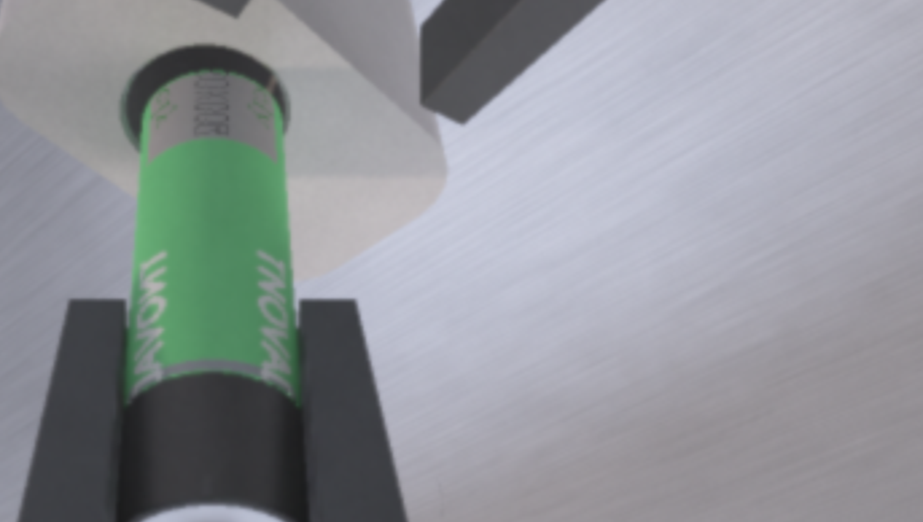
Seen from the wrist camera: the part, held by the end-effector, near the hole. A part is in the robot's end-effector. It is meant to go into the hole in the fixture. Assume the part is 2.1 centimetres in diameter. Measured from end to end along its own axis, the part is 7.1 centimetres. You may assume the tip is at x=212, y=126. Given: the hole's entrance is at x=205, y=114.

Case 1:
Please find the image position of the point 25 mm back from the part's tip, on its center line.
x=212, y=245
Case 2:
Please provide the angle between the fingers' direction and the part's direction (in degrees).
8
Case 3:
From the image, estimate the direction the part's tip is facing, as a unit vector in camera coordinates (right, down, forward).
[0.00, -0.73, 0.68]
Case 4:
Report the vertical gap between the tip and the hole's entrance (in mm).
0.2
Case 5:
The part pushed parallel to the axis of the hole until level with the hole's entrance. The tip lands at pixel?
x=212, y=125
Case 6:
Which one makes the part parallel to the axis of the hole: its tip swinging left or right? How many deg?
0 deg
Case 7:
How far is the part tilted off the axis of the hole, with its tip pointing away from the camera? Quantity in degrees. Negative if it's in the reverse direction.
0
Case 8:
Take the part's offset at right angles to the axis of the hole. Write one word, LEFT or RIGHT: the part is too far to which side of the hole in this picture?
RIGHT
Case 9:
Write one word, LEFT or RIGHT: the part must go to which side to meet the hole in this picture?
LEFT
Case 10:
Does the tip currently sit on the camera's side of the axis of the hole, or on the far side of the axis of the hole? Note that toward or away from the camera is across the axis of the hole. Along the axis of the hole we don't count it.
Far side
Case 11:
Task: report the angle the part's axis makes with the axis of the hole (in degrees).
0
